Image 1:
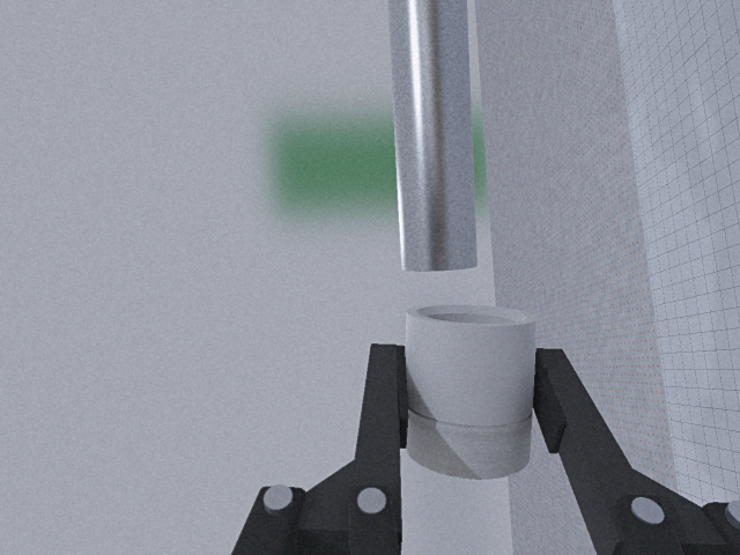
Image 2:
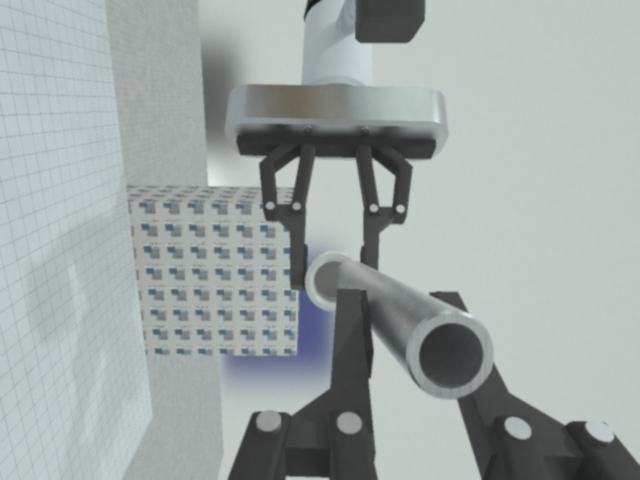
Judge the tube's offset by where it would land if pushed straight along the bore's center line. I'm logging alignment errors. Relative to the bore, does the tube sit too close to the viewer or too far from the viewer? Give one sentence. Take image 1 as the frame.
It sits too close to the viewer.
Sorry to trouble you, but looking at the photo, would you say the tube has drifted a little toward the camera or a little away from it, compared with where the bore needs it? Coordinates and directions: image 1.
toward
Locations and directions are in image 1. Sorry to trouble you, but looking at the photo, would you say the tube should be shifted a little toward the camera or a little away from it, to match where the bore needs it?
away
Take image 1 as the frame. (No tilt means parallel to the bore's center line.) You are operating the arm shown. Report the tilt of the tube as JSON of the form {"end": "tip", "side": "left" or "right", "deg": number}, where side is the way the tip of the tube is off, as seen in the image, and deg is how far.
{"end": "tip", "side": "right", "deg": 5}
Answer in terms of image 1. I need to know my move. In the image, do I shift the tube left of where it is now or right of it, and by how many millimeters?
Right of it, 7.4 mm
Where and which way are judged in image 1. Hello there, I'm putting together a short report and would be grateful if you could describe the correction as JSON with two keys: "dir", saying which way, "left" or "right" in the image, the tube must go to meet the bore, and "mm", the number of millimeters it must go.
{"dir": "right", "mm": 7.4}
